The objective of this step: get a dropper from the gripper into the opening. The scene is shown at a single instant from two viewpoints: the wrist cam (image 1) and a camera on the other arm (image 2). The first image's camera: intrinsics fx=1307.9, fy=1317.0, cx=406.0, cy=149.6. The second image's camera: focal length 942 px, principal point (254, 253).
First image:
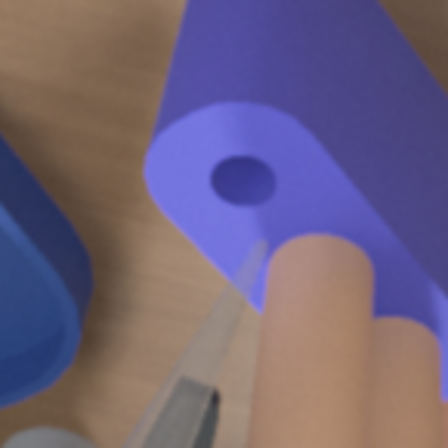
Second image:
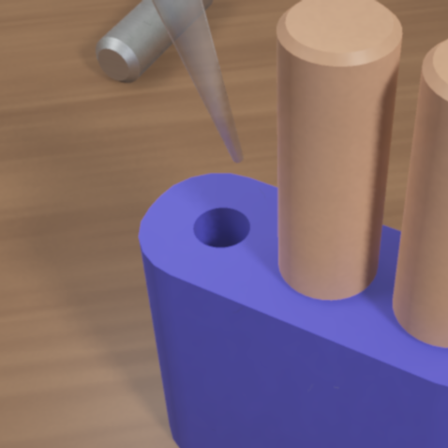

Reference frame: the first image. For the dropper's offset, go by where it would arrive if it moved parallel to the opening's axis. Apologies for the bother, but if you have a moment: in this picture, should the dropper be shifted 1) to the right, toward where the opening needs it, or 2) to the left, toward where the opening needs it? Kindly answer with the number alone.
2

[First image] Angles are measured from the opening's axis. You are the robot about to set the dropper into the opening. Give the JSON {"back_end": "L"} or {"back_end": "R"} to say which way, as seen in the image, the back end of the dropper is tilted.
{"back_end": "L"}

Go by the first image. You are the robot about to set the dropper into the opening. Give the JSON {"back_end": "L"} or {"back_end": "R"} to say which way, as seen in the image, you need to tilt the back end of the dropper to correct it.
{"back_end": "R"}

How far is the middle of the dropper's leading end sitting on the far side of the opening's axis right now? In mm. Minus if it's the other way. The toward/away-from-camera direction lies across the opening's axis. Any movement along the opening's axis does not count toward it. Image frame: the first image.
-1
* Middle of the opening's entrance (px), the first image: (243, 181)
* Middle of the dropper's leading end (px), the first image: (261, 244)
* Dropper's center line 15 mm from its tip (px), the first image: (215, 334)
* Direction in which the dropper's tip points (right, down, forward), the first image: [0.24, -0.59, 0.77]
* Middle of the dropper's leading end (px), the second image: (238, 158)
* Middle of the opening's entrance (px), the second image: (221, 227)
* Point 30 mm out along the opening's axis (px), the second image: (209, 53)
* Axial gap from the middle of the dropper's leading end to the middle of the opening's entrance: 12 mm
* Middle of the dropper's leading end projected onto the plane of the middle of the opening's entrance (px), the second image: (241, 218)
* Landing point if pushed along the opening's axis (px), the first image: (270, 180)
